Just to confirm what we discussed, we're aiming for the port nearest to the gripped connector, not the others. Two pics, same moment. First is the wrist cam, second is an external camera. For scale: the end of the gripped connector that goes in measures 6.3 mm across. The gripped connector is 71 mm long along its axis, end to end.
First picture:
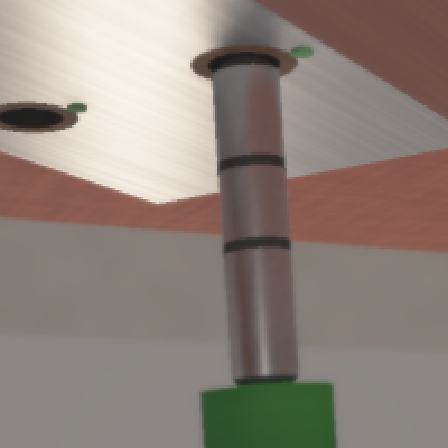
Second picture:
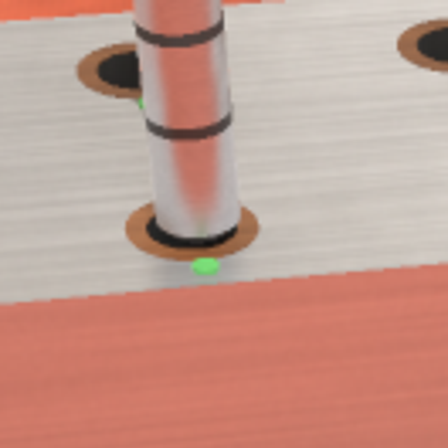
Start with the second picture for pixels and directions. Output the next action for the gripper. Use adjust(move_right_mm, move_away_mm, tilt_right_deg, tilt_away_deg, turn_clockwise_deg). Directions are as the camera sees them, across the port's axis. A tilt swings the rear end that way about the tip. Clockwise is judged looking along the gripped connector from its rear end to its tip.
adjust(-0.6, 0.3, 3, 1, 0)
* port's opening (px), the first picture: (244,64)
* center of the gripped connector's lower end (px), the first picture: (244,65)
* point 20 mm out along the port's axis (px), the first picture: (249,278)
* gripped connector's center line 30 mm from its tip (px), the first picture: (266,388)
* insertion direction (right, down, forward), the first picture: [-0.03, -1.00, 0.02]
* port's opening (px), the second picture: (192,228)
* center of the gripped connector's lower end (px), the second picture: (199,226)
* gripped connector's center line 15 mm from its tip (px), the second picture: (181,45)
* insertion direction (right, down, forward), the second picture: [-0.05, 0.79, 0.61]
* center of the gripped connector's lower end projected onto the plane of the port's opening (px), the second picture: (199,230)
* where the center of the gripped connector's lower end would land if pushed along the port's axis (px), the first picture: (244,62)
